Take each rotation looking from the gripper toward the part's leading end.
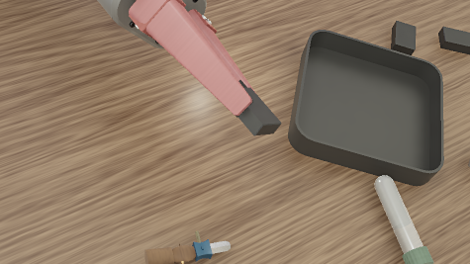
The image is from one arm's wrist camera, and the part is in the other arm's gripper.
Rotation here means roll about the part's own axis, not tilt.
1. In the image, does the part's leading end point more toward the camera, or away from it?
toward

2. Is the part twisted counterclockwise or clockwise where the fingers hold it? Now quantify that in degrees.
clockwise, 19 degrees
